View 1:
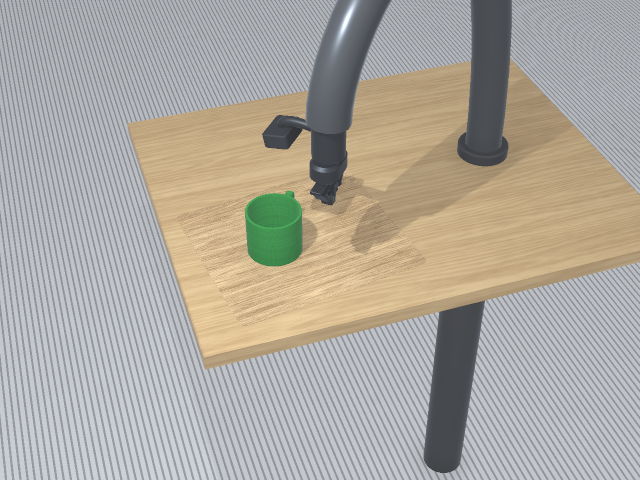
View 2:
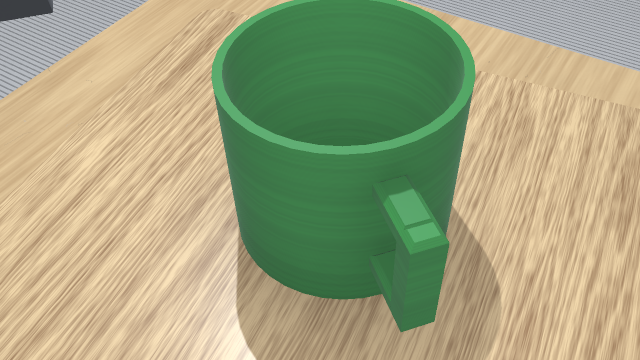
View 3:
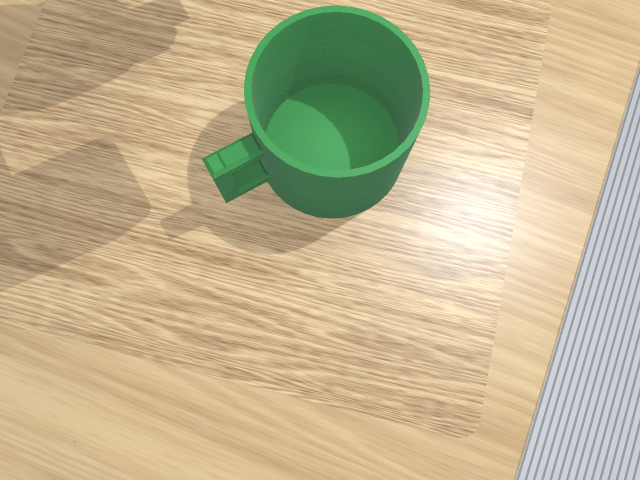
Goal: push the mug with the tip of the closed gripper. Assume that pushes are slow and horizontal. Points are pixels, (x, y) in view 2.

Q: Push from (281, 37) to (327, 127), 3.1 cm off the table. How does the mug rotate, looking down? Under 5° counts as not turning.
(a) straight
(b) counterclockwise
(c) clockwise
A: a
